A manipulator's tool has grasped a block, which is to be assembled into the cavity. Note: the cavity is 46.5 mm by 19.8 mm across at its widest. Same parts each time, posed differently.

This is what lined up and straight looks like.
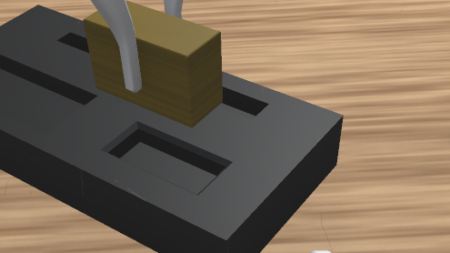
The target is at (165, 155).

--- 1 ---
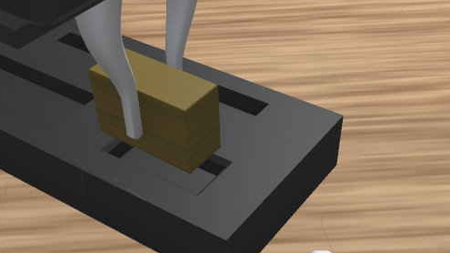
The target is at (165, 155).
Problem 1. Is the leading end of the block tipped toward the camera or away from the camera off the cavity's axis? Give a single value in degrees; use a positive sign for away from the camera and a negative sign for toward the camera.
0
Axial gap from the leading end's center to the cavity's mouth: 11 mm

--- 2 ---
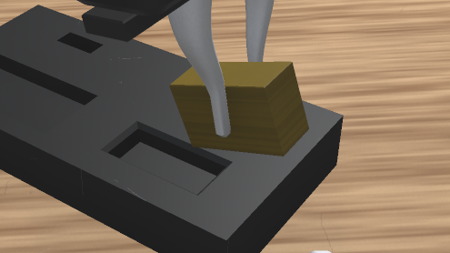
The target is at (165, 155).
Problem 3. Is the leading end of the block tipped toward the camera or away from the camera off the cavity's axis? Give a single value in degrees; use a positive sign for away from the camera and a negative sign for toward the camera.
-11
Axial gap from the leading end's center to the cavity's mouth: 7 mm
